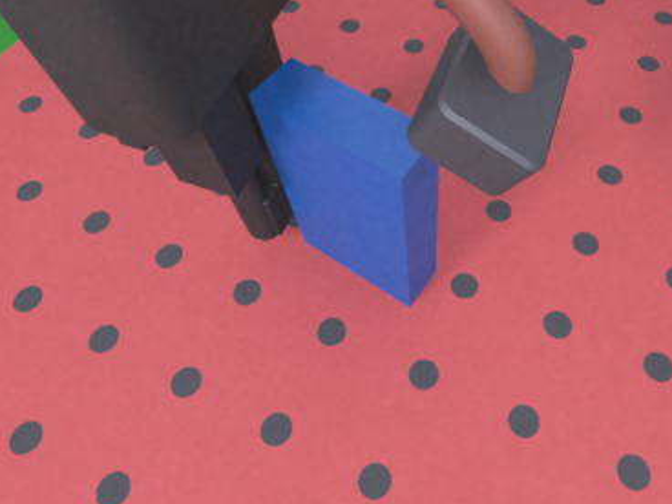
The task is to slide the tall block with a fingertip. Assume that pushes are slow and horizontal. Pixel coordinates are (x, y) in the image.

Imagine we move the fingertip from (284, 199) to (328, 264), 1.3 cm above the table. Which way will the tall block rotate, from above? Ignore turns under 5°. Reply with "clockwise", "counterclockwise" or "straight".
counterclockwise
